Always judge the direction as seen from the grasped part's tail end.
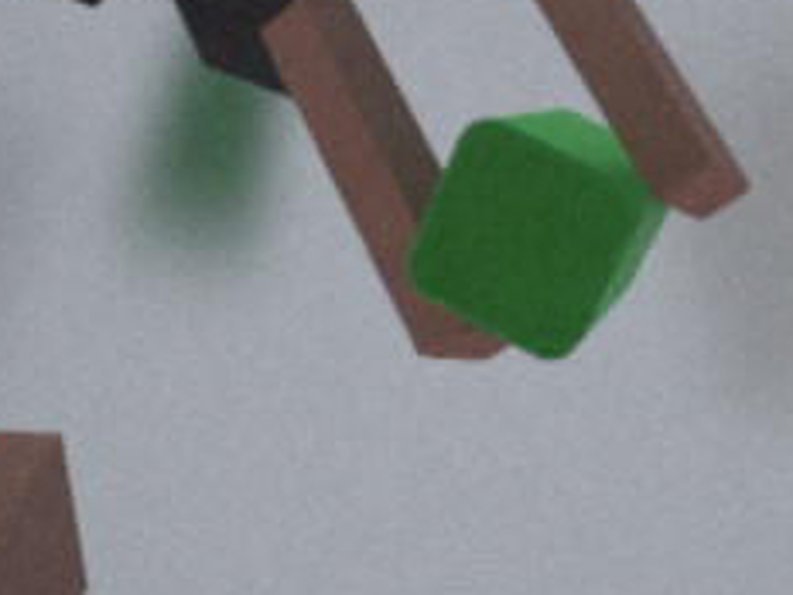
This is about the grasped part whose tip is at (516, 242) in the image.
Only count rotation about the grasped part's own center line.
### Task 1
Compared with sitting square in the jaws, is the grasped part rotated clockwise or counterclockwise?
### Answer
clockwise
